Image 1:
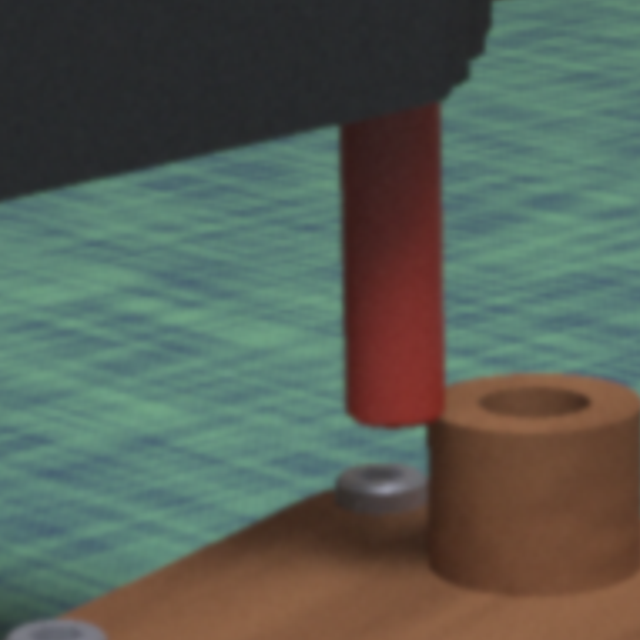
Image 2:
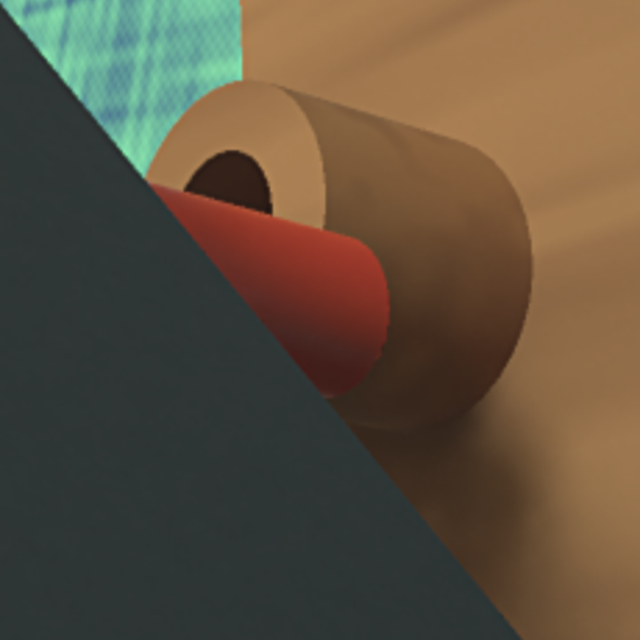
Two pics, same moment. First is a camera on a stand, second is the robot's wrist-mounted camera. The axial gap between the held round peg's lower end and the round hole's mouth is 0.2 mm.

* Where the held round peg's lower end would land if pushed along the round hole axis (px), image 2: (342, 319)
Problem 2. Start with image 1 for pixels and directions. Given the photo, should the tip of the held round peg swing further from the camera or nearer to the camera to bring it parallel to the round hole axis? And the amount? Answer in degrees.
0.0°
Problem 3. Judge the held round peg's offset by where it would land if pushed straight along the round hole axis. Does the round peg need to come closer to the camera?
No.
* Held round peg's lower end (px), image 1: (395, 417)
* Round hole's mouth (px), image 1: (534, 402)
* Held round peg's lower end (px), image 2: (339, 318)
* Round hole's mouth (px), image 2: (218, 229)
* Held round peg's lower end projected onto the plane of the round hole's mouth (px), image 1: (395, 419)
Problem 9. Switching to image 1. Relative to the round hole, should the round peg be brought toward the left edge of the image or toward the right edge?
It should be brought toward the right edge.
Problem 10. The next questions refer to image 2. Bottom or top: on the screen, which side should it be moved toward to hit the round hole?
top
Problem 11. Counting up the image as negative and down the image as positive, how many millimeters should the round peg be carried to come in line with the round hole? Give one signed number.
-3 mm
